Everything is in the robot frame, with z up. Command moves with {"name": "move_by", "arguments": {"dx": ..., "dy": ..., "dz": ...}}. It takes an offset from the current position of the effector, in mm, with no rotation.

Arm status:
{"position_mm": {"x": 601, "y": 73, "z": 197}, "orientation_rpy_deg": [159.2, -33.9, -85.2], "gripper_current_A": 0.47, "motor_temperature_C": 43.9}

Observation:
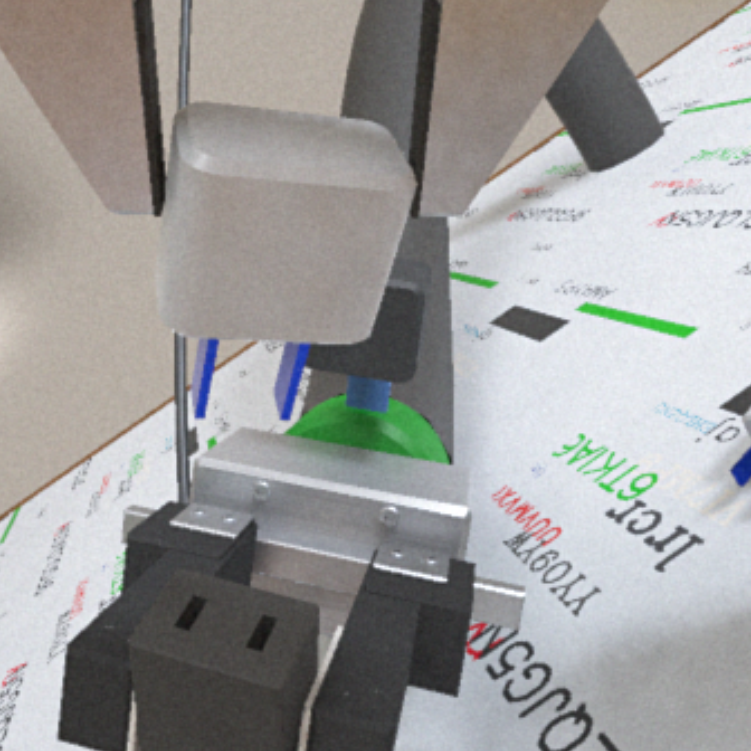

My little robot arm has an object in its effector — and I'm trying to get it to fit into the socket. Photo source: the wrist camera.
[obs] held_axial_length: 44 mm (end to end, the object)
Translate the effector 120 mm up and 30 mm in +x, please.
{"name": "move_by", "arguments": {"dx": 30, "dy": 0, "dz": 120}}
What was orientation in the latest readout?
[159.2, -33.9, -85.2]
